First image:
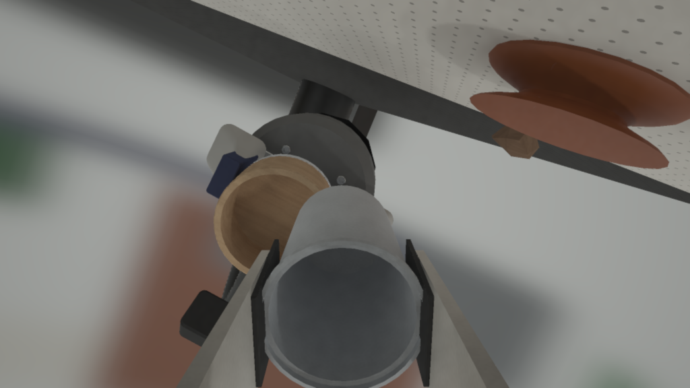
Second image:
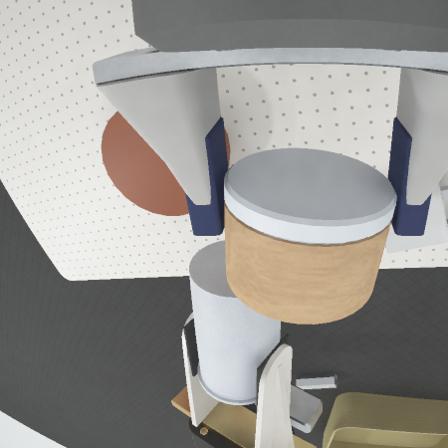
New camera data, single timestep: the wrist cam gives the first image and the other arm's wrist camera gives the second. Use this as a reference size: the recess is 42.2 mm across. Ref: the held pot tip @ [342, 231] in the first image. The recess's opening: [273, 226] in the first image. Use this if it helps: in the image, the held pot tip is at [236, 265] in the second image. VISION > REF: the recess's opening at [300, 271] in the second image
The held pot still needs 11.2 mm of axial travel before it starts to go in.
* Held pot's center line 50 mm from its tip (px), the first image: [342, 294]
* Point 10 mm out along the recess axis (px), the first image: [269, 234]
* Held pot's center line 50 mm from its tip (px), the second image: [238, 352]
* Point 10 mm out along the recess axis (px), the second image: [298, 294]
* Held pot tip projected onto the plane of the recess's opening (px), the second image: [236, 240]
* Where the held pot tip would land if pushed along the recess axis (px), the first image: [342, 222]
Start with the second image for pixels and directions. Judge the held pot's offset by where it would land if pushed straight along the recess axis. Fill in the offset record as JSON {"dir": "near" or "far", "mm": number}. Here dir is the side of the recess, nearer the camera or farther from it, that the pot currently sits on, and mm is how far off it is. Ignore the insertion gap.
{"dir": "far", "mm": 15.8}
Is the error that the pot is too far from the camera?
Yes
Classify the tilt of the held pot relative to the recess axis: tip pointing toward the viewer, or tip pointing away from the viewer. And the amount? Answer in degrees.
Away, 1 degree
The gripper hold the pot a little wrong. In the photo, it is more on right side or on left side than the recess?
Left side
